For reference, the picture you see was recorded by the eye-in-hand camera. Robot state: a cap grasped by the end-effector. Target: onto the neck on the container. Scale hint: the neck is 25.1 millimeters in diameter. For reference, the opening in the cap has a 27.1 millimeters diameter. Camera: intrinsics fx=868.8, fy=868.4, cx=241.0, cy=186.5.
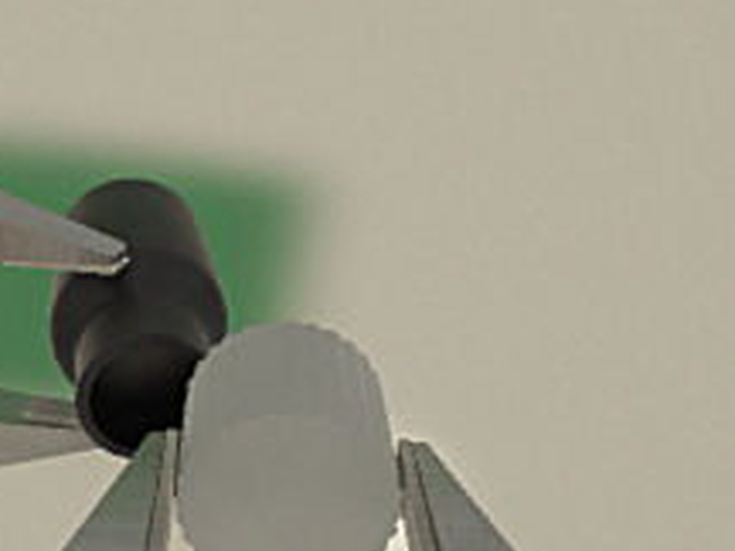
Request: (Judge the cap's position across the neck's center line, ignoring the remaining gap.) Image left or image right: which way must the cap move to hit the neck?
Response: Image left

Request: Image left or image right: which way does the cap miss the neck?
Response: Image right

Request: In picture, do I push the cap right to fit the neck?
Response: No

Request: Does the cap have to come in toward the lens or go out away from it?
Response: out

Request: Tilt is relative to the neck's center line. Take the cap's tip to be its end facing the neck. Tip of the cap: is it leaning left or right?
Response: Right.

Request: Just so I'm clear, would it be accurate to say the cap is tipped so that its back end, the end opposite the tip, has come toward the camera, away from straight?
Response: No

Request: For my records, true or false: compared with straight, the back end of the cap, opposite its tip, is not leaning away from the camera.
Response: False
